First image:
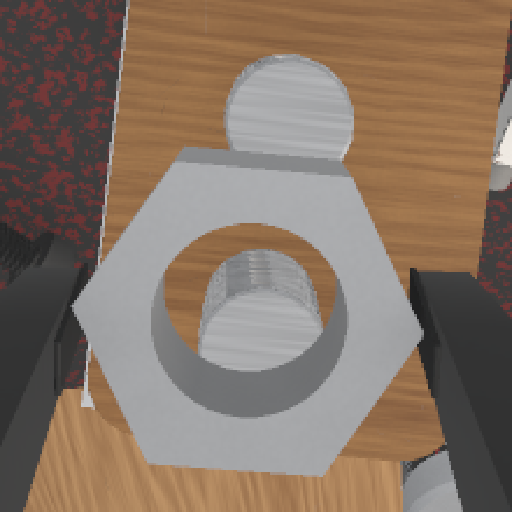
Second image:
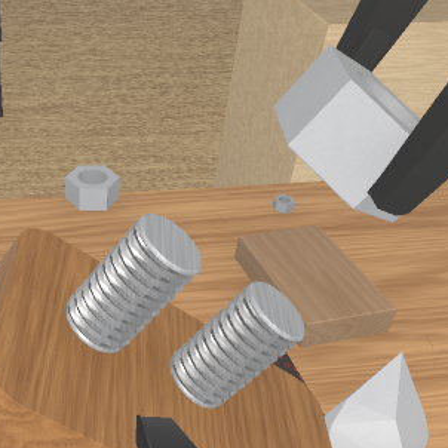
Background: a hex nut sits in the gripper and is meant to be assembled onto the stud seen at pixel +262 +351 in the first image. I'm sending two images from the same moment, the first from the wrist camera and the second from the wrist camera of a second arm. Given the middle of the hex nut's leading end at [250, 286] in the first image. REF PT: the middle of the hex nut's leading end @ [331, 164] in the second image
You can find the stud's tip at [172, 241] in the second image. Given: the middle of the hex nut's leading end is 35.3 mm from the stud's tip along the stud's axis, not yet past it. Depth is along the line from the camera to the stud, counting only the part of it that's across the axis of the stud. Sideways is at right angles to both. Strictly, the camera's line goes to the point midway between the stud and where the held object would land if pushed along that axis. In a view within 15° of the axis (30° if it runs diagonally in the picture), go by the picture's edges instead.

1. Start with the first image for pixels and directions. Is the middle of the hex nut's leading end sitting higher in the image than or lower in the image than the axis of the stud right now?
higher
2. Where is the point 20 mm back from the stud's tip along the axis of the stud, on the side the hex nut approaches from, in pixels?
[262, 392]
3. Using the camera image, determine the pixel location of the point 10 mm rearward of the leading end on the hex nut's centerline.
[249, 305]
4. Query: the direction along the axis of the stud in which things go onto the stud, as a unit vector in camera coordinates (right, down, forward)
[-0.06, -0.06, 1.00]
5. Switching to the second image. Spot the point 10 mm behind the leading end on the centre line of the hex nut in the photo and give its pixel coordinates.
[367, 130]
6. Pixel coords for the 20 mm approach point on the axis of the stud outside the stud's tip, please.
[228, 181]
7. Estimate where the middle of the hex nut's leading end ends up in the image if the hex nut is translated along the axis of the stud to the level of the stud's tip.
[225, 267]
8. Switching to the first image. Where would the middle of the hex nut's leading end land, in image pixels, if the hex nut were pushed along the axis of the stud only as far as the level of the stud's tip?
[251, 235]
